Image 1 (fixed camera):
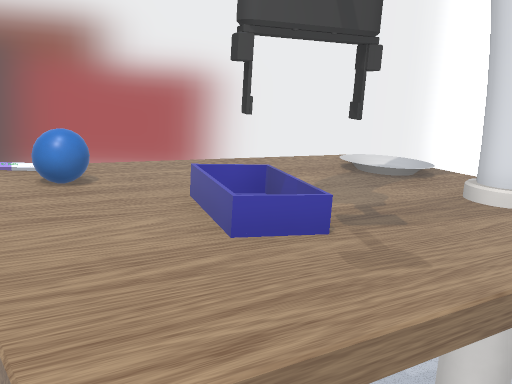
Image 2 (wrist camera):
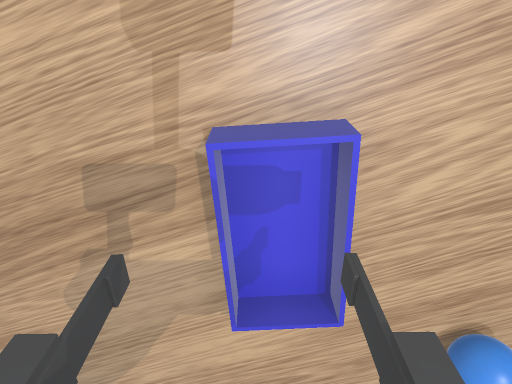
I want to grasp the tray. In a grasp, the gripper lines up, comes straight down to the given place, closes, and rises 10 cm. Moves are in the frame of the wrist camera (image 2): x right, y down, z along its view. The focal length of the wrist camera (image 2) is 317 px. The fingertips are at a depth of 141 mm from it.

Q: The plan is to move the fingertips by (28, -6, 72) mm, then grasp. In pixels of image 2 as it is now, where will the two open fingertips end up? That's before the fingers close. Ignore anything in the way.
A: (212, 233) and (355, 232)

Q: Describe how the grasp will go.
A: It's held firmly, and lifts cleanly.

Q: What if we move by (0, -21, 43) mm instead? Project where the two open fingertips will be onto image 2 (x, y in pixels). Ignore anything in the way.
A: (157, 213) and (322, 212)

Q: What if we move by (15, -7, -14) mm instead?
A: (149, 259) and (387, 257)
